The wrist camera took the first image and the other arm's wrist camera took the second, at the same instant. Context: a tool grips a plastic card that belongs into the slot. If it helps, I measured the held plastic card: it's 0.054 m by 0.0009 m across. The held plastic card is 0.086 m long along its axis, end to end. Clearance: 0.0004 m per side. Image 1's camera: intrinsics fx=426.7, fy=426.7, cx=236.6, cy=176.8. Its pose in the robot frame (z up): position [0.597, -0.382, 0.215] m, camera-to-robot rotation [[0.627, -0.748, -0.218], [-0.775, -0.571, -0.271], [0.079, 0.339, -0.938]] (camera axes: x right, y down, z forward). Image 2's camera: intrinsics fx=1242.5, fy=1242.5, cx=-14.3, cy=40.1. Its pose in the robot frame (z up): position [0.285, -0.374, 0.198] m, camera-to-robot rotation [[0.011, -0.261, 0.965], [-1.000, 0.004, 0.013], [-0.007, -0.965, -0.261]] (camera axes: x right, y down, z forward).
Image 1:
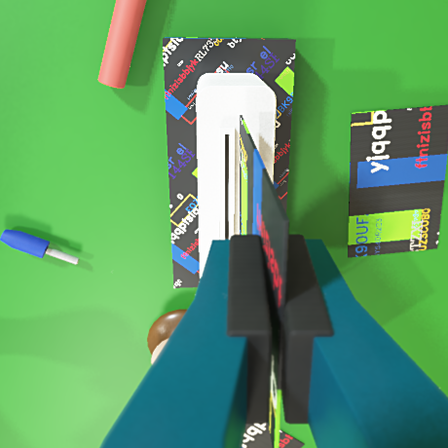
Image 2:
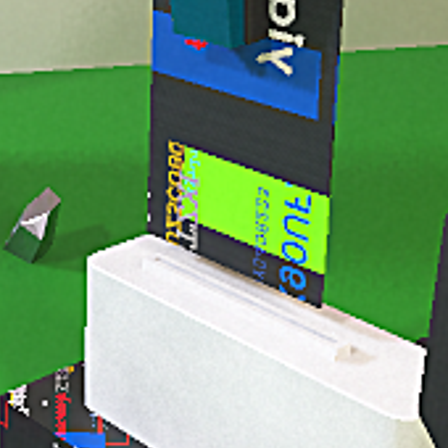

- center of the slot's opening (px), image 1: (227, 203)
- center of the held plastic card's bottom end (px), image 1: (240, 186)
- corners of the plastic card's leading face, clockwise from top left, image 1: (239, 118), (242, 118), (241, 247), (239, 247)
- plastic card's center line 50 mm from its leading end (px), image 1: (257, 254)
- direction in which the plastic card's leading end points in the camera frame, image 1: [-0.08, -0.34, 0.94]
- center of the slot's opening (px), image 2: (239, 297)
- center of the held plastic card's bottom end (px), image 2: (228, 267)
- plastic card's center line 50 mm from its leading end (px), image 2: (238, 68)
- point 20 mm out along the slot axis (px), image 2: (243, 217)
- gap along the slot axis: 3 mm
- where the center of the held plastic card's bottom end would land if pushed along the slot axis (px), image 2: (227, 279)
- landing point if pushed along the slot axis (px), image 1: (239, 183)

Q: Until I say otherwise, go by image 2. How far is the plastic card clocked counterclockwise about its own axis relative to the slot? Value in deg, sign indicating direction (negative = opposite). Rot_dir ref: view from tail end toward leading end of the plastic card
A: 1

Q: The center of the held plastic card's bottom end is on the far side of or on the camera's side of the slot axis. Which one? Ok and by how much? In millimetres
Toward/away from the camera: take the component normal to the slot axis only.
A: far side, 9 mm

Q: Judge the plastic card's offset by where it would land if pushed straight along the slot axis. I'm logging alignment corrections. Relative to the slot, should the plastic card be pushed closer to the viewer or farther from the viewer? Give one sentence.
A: It should be pushed closer to the viewer.

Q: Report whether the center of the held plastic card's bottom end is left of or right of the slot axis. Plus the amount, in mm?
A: left, 3 mm

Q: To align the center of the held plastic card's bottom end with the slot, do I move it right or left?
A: right

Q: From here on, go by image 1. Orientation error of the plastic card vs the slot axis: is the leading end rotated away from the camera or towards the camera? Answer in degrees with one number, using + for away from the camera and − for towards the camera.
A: 0

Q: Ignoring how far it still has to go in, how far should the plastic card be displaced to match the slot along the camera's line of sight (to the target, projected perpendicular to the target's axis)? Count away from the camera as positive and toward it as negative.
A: +7 mm
